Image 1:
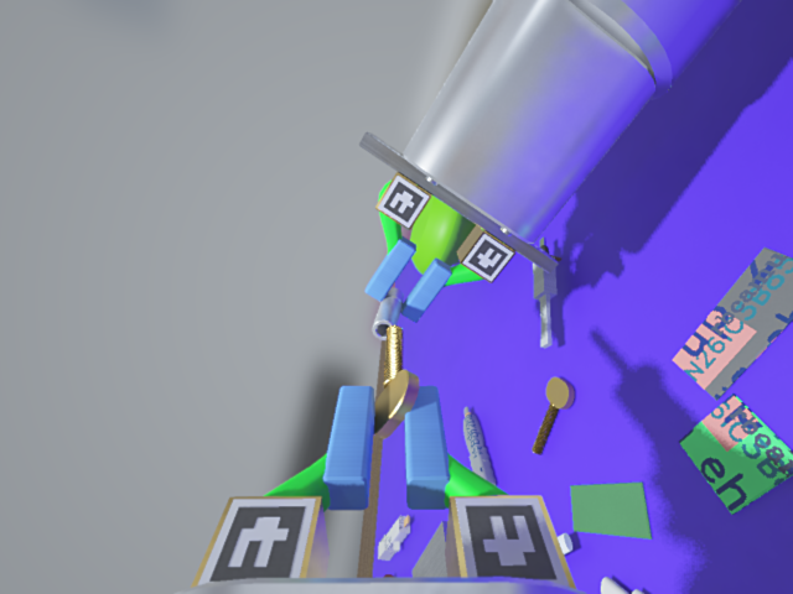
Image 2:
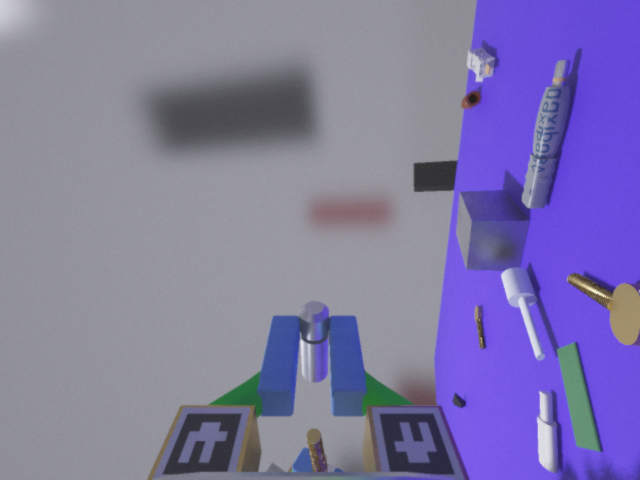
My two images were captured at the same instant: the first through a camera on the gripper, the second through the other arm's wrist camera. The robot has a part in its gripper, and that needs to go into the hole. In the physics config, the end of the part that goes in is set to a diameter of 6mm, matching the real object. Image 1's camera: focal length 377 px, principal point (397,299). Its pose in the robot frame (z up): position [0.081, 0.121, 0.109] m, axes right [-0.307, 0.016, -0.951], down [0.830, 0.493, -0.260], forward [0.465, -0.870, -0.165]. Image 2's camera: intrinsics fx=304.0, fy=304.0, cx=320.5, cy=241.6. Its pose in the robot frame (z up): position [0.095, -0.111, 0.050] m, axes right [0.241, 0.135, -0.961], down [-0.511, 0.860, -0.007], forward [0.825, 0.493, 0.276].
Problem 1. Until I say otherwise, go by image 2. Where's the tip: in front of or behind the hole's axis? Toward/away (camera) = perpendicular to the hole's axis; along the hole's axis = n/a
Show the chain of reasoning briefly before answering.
Image 2: tip at (313,435), hole at (315,371)
Image 1: tip at (394,331), hole at (384,331)
Let g be the gap along the axis, d the offset away from image 2's camera, and s the offset to the right in image 2
s ≈ -1.1 mm
In image 2 it looks 22.6 mm out along the axis: 0.58 g - 0.82 d - 0.01 s = 22.6
In image 1 it looks -0.8 mm out along the axis: 0.54 g + 0.79 d + 0.28 s = -0.8
Solving: g = 19.4 mm, d = -13.9 mm
=> In front

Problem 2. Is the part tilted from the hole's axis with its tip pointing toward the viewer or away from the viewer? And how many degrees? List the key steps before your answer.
Tip at (313,435)
20 mm back along its center line: (318,462)
If it were straight, that would be at (314,460)
The difference has a component of 3.0 px toward the viewer
At about 2.73 px/mm, that's 3.0 / 2.73 = 1.1 mm
Its tail end leans asin(1.1 / 20) = 3° that way, so its tip points away from the viewer
=> Away, 3°

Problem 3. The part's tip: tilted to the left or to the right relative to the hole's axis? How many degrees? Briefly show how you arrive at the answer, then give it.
Tip at (313,435)
20 mm back along its center line: (318,462)
If it were straight, that would be at (314,460)
The difference has a component of 4.6 px to the right
At about 2.4 px/mm, that's 4.6 / 2.4 = 1.9 mm
Its tail end leans asin(1.9 / 20) = 5° that way, so its tip points to the left
=> Left, 5°

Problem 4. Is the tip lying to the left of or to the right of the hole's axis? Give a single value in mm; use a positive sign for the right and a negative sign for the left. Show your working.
Tip at (313,435), hole at (315,371)
Gap along the axis ≈ 19.4 mm
Pushed straight in, it lands at (312,407)
Its miss has a component of 2.8 px to the left
Scale that way ≈ 2.71 px/mm
Offset = 2.8 / 2.71 = 1.0 mm
=> -1.0
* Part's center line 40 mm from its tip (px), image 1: (393,414)
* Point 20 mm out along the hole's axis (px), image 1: (376,359)
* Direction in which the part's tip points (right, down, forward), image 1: [0.01, -0.46, 0.89]
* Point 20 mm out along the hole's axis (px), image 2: (315,400)
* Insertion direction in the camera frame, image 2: [0.00, -0.85, -0.53]
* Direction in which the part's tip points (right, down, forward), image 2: [-0.10, -0.87, -0.48]
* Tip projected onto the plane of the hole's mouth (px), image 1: (400,306)
